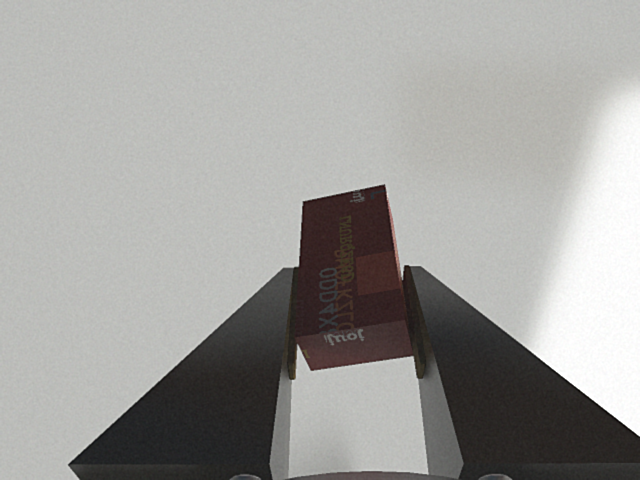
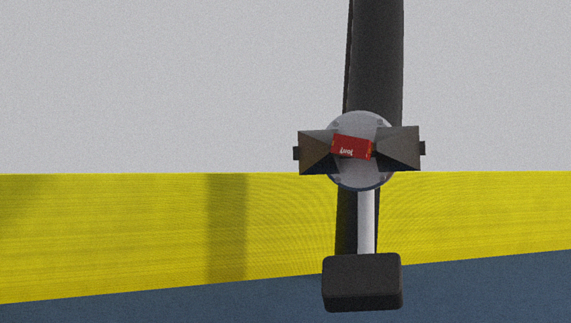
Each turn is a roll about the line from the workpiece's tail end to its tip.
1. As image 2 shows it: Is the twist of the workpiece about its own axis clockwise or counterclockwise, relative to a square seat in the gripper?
Clockwise
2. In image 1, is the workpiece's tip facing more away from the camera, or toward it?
Away
